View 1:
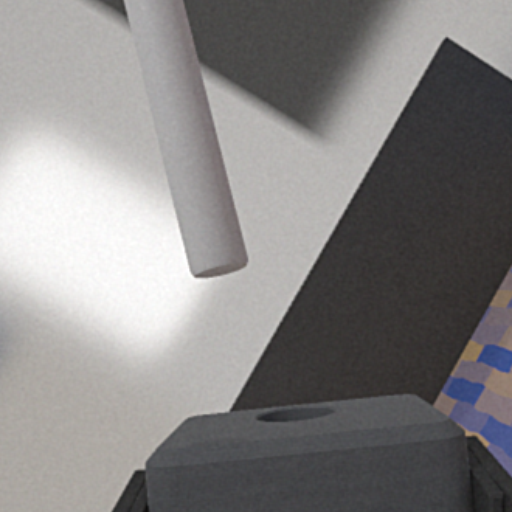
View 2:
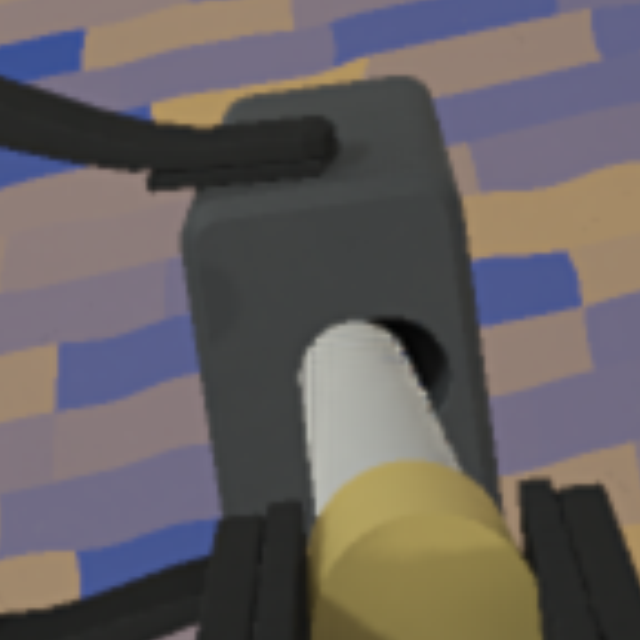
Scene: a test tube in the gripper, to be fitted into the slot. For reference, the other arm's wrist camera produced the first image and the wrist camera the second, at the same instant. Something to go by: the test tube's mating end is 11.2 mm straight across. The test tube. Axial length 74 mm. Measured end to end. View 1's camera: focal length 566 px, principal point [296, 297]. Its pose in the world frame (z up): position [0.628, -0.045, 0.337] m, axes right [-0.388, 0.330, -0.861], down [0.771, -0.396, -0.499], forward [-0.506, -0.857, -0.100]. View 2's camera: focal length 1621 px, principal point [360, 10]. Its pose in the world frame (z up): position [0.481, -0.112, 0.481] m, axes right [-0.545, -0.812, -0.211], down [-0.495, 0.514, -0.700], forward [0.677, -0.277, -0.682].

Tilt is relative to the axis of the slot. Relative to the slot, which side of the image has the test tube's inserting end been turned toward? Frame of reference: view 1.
Right
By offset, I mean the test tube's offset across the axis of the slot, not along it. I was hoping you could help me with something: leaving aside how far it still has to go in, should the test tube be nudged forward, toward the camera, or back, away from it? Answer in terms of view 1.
back
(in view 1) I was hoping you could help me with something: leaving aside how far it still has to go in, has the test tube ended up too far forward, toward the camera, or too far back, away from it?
forward
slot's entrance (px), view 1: [295, 413]
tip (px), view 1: [220, 271]
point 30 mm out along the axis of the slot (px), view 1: [280, 257]
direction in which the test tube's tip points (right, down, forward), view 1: [0.25, 0.96, -0.10]
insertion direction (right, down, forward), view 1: [0.10, 0.99, -0.03]
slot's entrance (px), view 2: [389, 377]
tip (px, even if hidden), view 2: [354, 375]
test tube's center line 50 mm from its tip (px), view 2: [394, 511]
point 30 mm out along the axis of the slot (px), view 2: [397, 482]
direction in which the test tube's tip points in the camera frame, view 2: [-0.06, 0.03, 1.00]
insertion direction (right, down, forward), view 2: [-0.01, -0.14, 0.99]
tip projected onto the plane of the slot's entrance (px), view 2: [353, 291]
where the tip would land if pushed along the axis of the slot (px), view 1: [235, 422]
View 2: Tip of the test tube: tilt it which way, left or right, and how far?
3° to the right
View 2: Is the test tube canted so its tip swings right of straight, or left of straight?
Left
